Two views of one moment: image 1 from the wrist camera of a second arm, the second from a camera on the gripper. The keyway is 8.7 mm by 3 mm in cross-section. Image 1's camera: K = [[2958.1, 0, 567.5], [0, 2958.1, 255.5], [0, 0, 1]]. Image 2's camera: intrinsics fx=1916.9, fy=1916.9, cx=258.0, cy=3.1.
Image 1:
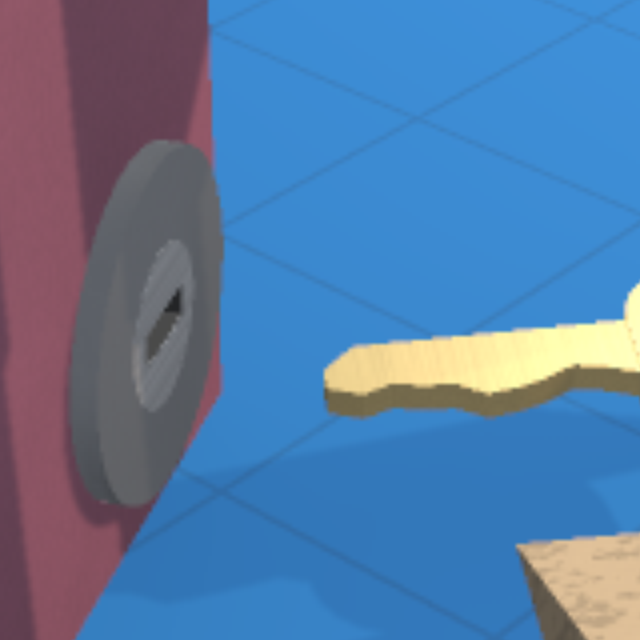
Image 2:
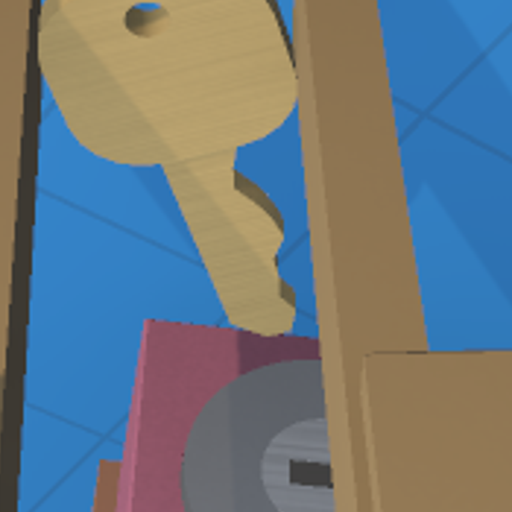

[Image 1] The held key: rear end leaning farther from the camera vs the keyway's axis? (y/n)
yes
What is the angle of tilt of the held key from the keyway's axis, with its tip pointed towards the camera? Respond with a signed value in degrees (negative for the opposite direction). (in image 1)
19
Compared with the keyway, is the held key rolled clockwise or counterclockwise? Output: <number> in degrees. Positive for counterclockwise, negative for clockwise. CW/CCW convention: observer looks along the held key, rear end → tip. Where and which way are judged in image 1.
4
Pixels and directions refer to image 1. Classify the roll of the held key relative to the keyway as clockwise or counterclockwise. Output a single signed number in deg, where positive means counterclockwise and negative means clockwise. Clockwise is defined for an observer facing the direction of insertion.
4
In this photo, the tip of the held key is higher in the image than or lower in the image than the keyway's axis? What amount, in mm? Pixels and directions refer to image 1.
3.4 mm lower
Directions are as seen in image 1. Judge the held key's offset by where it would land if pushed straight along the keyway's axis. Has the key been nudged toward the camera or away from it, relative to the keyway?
Away from it
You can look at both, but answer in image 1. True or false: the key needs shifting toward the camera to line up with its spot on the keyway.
True
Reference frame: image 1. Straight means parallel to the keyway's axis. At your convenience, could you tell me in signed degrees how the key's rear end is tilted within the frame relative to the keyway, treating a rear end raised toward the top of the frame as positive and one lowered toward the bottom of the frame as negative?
+15°
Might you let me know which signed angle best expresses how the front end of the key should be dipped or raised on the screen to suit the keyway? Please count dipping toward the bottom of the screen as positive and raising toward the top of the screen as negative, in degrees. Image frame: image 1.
-15°
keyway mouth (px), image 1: (163, 325)
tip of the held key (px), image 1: (325, 391)
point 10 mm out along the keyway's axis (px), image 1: (279, 343)
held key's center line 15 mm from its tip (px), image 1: (497, 374)
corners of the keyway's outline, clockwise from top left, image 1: (180, 283), (182, 313), (146, 369), (145, 338)
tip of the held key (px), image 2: (278, 323)
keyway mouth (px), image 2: (331, 476)
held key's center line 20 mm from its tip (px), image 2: (223, 191)
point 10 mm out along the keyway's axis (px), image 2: (348, 414)
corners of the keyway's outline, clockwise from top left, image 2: (289, 459), (373, 468), (373, 493), (288, 484)
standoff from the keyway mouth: 11.6 mm
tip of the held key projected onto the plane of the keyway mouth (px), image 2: (261, 395)
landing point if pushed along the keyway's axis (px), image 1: (196, 371)
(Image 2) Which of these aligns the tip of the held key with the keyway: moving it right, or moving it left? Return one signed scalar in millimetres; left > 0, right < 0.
-9.0
